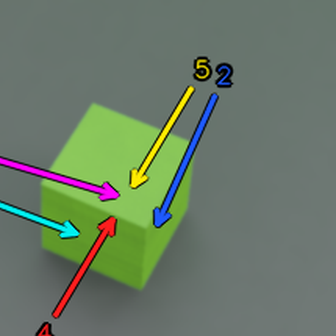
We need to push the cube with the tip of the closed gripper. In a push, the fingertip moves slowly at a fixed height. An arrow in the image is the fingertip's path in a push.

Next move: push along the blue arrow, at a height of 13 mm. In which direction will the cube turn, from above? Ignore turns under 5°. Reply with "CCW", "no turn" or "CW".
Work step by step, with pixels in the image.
The push goes from (214, 96) to (157, 224).
In the image, it goes mostly down.
The center of mass is at (117, 196). Projected to the push's height, it's at (116, 204).
The push's line passes right of the center of mass.
Pushing down, right of the center of mass, turns it clockwise.
Answer: CW
